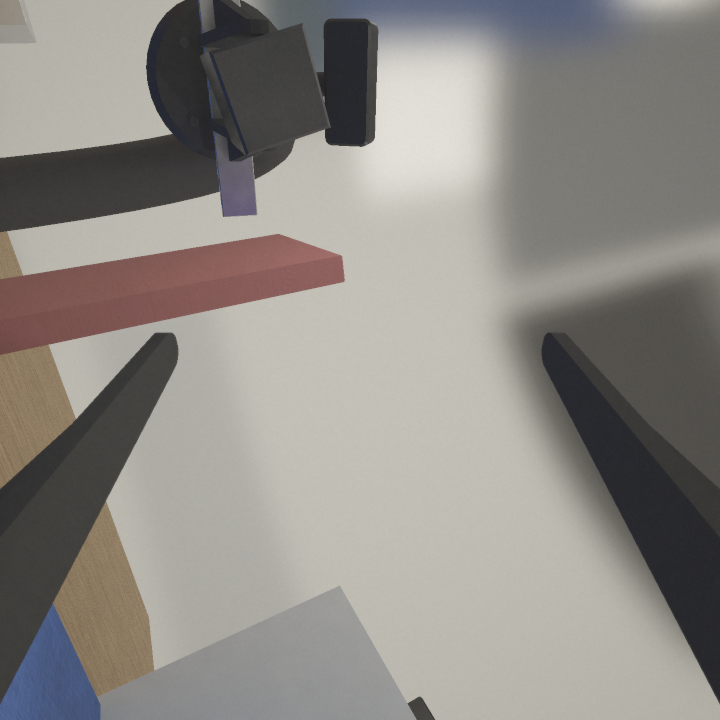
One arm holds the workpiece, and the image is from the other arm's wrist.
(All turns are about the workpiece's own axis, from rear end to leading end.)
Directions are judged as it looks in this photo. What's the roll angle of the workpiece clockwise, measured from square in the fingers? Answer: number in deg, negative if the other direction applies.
-16.2
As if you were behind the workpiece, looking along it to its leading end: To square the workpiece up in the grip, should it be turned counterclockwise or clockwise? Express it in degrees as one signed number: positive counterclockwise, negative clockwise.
16.2
